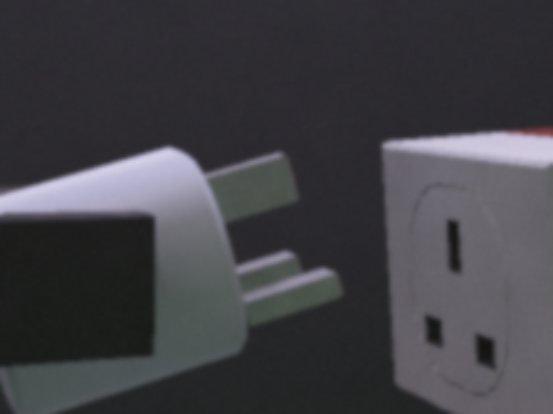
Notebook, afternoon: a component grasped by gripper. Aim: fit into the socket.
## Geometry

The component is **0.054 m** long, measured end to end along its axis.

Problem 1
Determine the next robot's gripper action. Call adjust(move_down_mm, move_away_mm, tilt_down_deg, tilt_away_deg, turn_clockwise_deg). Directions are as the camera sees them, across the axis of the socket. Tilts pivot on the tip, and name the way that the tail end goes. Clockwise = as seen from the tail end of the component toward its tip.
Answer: adjust(14.9, 3.0, -11, -4, -1)
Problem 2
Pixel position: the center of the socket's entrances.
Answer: (456, 288)
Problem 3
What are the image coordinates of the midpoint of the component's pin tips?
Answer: (301, 218)
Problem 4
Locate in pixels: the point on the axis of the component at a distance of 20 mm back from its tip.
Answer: (189, 253)
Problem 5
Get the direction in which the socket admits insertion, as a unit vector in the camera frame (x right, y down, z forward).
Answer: [0.93, -0.11, 0.35]
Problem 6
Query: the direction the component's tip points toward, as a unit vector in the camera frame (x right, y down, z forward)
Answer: [0.91, -0.30, 0.28]
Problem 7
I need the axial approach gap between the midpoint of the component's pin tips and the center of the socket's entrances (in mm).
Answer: 28.1 mm
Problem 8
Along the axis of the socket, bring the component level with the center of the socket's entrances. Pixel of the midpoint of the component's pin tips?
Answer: (453, 203)
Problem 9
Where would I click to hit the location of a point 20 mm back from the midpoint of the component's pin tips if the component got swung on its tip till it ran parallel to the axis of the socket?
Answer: (185, 230)
